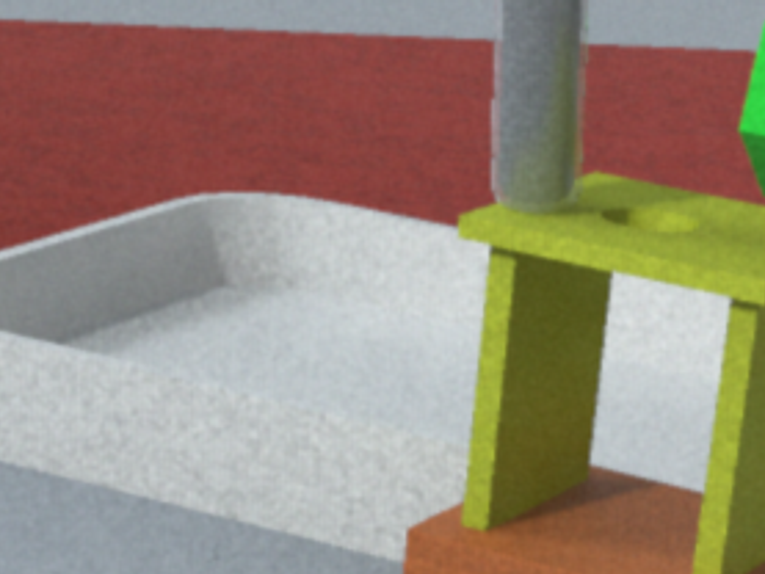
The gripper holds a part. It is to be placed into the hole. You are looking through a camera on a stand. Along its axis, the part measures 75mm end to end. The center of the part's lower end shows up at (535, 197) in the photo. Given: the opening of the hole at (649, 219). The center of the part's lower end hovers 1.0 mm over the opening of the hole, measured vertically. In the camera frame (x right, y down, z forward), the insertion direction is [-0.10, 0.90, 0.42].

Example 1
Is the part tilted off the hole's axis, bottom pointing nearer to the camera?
No

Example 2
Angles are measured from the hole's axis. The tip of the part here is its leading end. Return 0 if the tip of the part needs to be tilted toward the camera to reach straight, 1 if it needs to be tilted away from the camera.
0

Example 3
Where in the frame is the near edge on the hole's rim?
(649, 230)

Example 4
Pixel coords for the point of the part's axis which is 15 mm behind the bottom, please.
(540, 56)

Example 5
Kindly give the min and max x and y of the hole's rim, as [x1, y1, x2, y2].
[600, 207, 699, 231]

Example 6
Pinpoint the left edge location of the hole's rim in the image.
(600, 214)

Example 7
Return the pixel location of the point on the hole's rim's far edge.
(650, 209)

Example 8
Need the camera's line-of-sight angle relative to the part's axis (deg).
67.6°

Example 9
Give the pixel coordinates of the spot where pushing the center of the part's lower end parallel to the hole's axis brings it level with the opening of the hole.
(534, 206)

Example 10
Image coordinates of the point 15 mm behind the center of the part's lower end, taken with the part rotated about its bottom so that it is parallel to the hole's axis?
(551, 49)
